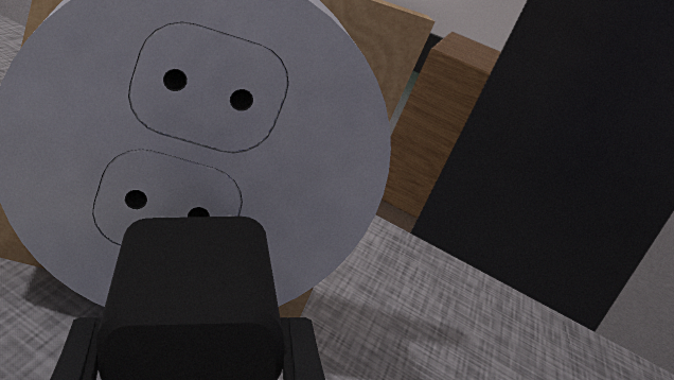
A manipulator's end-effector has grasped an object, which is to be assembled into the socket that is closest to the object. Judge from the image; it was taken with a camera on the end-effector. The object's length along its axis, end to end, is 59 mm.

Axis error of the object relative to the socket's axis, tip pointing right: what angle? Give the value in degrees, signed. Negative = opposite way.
+1
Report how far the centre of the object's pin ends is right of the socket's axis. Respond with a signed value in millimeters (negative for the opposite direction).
+9
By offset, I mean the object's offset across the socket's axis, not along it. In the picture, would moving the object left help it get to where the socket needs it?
Yes
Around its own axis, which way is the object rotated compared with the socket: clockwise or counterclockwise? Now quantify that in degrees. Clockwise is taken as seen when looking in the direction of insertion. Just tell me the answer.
19 degrees counterclockwise
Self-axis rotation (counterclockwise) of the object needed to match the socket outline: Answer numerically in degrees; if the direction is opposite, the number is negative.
-19
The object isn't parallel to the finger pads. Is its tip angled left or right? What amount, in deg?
2 degrees left
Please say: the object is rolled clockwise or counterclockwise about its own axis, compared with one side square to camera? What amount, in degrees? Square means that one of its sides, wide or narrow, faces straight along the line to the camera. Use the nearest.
3 degrees counterclockwise
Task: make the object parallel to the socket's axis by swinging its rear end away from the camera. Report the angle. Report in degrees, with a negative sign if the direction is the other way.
+6
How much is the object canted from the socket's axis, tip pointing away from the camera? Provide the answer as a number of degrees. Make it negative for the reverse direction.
+6
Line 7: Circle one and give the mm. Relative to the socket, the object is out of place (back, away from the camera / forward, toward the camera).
Back, away from the camera, 2 mm
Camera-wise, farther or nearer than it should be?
Farther
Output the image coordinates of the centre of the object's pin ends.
(196, 221)
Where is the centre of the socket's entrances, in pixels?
(167, 208)
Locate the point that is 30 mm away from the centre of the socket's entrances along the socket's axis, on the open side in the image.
(160, 273)
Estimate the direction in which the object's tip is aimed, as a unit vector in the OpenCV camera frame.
[-0.03, -0.25, 0.97]
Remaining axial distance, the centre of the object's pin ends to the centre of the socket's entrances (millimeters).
2 mm
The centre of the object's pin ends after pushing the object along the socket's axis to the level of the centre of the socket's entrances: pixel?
(196, 216)
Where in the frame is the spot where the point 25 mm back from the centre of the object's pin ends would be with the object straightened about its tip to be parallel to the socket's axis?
(195, 276)
